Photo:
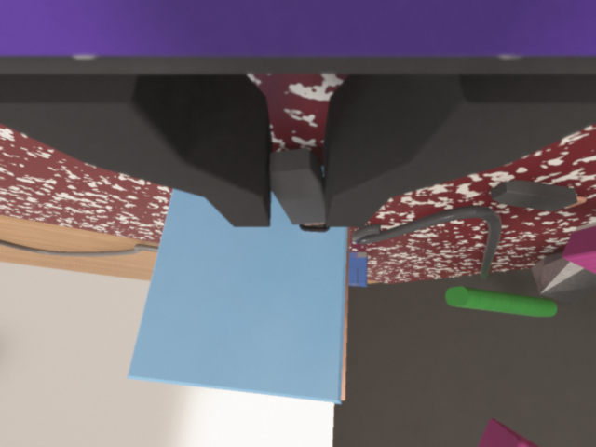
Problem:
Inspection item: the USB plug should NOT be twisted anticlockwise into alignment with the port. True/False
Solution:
True

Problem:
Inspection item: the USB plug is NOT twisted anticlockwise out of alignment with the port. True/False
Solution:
False

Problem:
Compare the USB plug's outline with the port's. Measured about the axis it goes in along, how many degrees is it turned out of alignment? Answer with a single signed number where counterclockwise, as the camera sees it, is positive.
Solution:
+5 degrees

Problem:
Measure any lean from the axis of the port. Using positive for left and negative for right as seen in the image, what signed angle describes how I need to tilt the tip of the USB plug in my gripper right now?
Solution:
6°
